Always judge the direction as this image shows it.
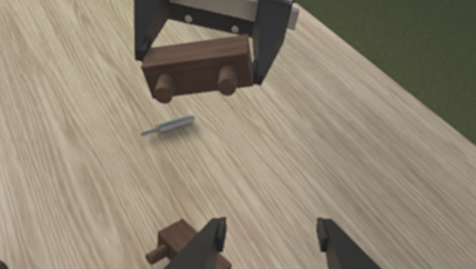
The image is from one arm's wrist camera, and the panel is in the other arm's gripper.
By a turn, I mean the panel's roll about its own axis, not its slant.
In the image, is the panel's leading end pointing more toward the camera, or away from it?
toward
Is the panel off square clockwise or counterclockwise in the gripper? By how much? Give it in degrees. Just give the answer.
counterclockwise, 20 degrees
